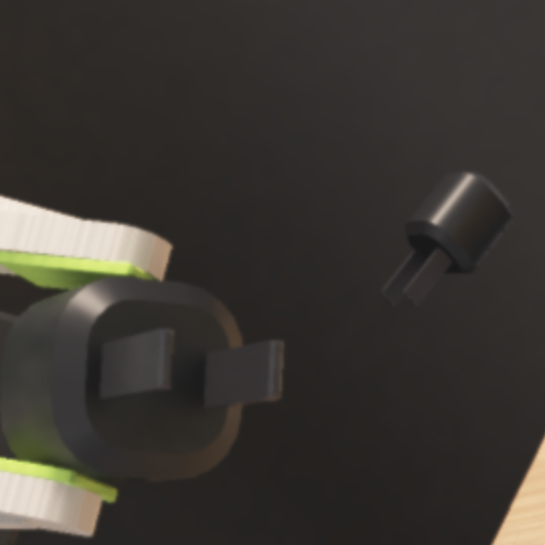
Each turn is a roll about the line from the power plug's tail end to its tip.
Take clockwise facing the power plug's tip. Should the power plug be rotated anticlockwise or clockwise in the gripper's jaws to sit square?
clockwise
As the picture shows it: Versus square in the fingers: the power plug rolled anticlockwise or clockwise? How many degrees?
13° anticlockwise
